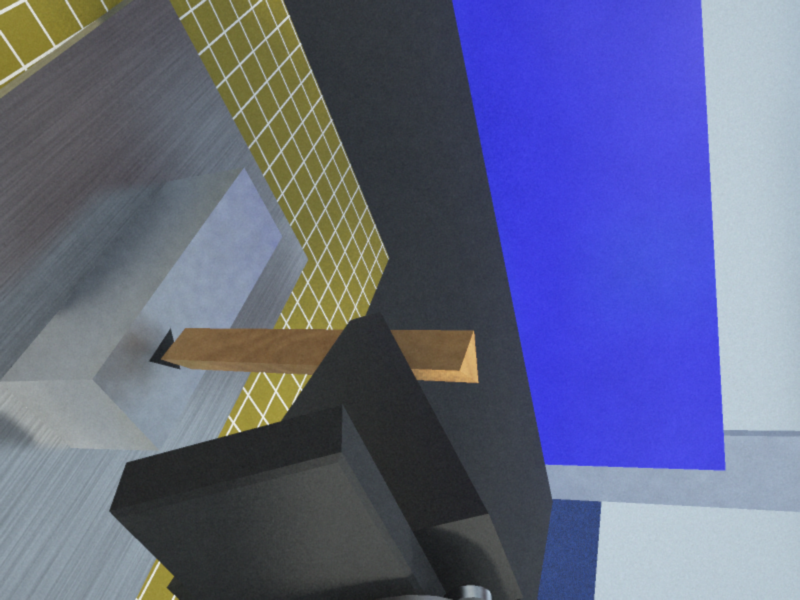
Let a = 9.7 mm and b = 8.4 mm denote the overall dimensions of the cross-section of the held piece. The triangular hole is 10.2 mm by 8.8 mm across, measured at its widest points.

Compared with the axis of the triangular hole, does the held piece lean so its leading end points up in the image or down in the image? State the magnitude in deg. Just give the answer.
up, 3 degrees

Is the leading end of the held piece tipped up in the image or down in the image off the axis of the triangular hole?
up

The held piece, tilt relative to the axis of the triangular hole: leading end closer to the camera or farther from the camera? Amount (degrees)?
farther, 3 degrees

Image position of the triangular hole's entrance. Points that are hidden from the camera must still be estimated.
(167, 352)

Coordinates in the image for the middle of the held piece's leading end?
(179, 352)

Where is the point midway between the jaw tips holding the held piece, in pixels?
(378, 341)

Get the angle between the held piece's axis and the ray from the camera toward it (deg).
45 degrees

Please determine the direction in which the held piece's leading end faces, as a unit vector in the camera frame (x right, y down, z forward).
[-0.89, 0.02, 0.46]

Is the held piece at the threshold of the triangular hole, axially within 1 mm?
no

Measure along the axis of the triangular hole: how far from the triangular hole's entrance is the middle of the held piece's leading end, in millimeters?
3.6 mm

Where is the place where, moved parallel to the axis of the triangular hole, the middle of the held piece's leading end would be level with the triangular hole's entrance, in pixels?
(167, 352)
